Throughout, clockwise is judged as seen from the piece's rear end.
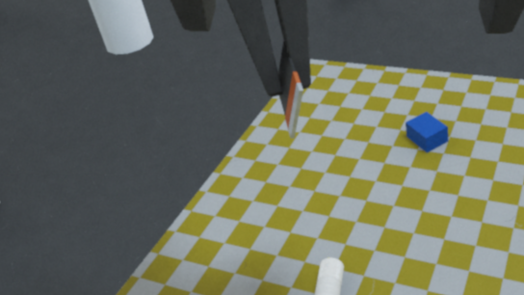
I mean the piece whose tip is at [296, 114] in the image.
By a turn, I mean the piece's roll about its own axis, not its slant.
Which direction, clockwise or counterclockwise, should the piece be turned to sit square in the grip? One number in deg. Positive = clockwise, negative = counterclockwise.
18
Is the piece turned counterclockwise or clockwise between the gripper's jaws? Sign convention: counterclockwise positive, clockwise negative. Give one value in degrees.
18
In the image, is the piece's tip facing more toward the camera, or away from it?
toward
